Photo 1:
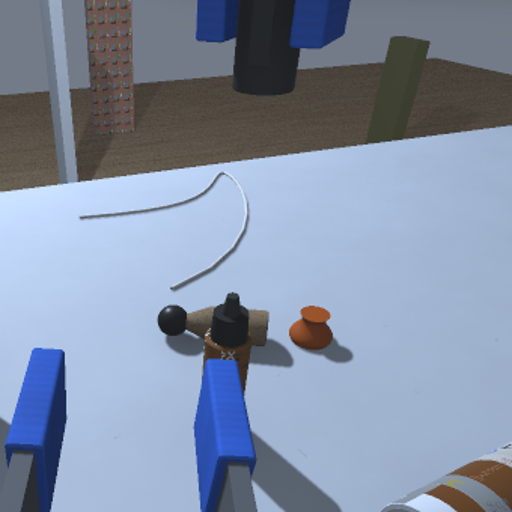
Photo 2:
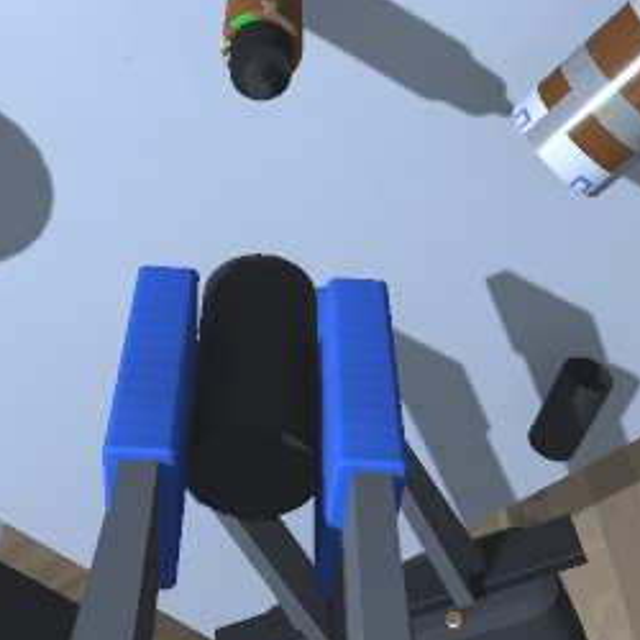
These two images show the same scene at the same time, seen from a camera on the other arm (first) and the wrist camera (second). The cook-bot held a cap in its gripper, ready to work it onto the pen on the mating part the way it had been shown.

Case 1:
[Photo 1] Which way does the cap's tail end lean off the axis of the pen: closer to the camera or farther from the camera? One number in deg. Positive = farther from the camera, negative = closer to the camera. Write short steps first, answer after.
If it were straight, the cap would be seen about 79° from end-on
It's seen about 79° from end-on
Its tail end leans 79 - 79 = 0°
Final answer: 0
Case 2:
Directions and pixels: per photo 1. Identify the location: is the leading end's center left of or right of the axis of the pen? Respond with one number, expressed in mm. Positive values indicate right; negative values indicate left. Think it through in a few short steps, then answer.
Leading end at (262, 88), pen at (233, 295)
Gap along the axis ≈ 67.8 mm
Pushed straight on, it lands at (238, 295)
Its miss has a component of 5.7 px right
Scale that way ≈ 2.8 px/mm
Offset = 5.7 / 2.8 = 2.0 mm
Final answer: 2.0
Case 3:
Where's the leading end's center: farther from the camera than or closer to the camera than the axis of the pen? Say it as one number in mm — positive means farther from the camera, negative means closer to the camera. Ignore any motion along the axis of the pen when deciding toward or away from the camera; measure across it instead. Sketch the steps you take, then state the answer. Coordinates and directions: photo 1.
Photo 1: leading end at (262, 88), pen at (233, 295)
Photo 2: leading end at (259, 298), pen at (259, 89)
Let g be the gap along the axis, d the offset away from photo 1's camera, and s the offset to the right in photo 1
s ≈ 2.0 mm
In photo 1 it looks 58.2 mm out along the axis: 0.85 g + 0.52 d = 58.2
In photo 2 it looks 31.0 mm out along the axis: 0.47 g - 0.84 d - 0.26 s = 31.0
Solving: g = 68.1 mm, d = 0.6 mm
Final answer: 0.6
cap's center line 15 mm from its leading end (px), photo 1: (270, 26)
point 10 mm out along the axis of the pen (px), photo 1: (235, 271)
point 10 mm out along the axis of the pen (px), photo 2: (258, 114)
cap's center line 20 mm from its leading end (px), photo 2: (256, 392)
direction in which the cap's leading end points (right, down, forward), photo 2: [0.01, -0.63, 0.78]
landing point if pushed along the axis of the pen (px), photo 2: (268, 85)
